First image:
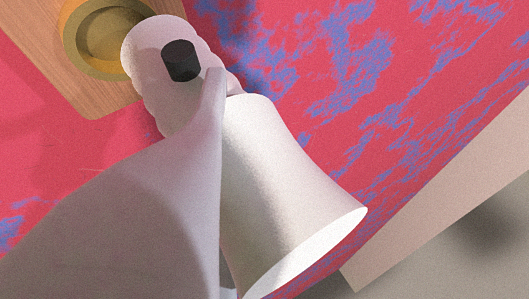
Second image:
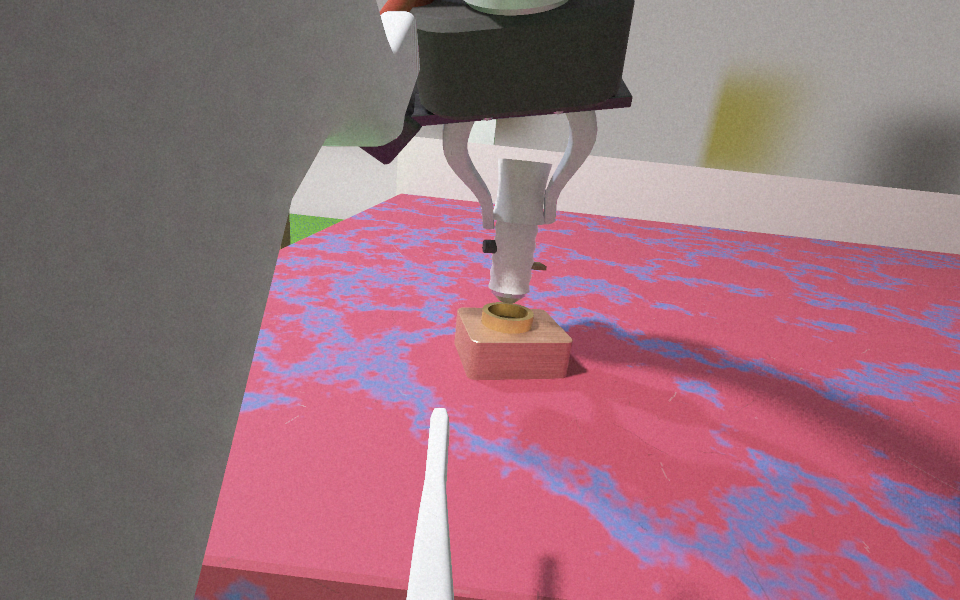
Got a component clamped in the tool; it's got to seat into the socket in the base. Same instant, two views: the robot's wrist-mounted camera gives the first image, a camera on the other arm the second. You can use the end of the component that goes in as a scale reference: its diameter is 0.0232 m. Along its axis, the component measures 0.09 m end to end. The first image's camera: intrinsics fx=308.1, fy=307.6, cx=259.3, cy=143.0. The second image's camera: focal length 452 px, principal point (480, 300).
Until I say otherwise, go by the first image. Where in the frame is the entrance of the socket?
(118, 42)

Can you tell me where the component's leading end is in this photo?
(153, 40)

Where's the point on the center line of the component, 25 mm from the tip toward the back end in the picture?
(182, 81)

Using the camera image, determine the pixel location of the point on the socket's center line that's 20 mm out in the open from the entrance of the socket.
(135, 76)

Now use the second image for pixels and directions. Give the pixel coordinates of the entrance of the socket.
(508, 310)

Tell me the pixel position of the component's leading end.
(507, 300)

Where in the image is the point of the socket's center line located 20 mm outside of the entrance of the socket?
(511, 281)

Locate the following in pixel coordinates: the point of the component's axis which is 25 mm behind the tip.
(512, 264)

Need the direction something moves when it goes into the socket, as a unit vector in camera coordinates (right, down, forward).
[-0.10, 0.94, 0.33]

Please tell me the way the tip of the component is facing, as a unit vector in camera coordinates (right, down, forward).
[-0.10, 0.95, 0.28]

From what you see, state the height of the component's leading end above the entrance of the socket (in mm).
3

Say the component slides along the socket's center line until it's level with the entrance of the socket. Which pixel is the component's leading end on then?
(506, 305)

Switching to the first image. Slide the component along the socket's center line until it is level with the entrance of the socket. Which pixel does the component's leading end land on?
(150, 35)

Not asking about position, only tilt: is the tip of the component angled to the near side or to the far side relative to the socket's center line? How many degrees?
1° to the near side

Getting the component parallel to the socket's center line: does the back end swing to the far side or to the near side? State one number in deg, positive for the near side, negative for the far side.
1

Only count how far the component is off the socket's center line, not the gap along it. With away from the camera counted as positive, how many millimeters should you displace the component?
-3 mm

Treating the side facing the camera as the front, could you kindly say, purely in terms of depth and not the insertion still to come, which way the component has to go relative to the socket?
Toward the front
